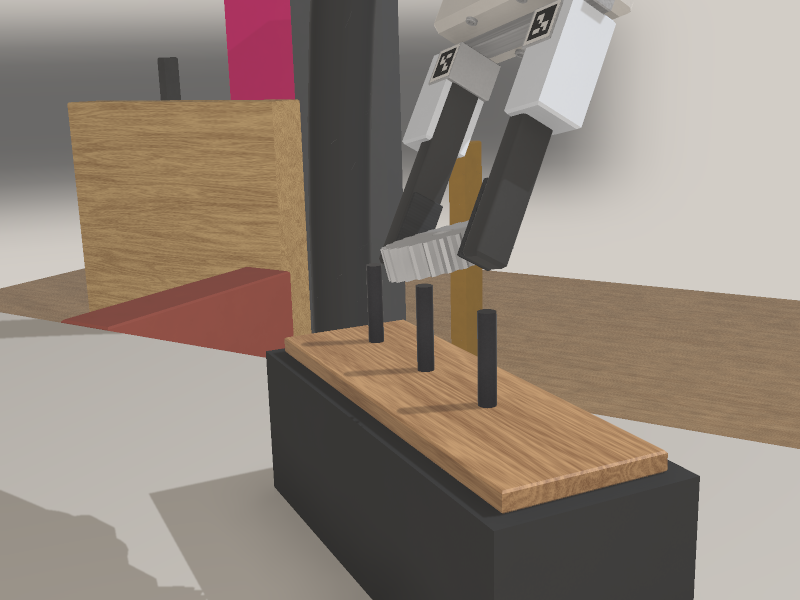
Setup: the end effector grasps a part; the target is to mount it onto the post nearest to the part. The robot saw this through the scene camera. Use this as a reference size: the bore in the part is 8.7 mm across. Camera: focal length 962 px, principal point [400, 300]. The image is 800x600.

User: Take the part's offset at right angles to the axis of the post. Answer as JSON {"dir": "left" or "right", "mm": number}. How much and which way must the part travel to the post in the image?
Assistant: {"dir": "right", "mm": 13}

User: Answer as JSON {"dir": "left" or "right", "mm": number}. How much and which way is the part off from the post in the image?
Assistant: {"dir": "left", "mm": 13}

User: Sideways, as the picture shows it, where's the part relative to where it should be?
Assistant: Too far left

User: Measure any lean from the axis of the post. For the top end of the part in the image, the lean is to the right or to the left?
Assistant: left

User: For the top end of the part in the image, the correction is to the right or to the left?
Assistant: right

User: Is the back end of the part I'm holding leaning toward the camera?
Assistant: No.
